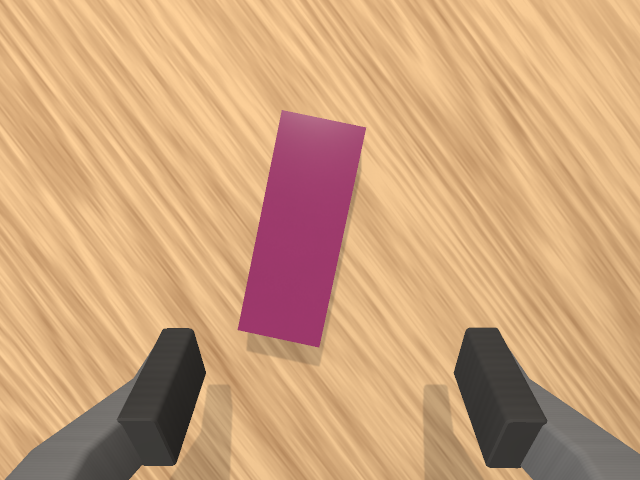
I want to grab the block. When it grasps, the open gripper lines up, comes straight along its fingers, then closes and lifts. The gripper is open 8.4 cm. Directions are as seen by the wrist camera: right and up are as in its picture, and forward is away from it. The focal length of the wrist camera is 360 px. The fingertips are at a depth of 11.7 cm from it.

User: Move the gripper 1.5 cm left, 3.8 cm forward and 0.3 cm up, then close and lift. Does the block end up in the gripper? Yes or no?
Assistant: Yes

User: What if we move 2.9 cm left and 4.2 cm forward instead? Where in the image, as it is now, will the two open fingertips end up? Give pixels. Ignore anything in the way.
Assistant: [166, 322] and [355, 322]
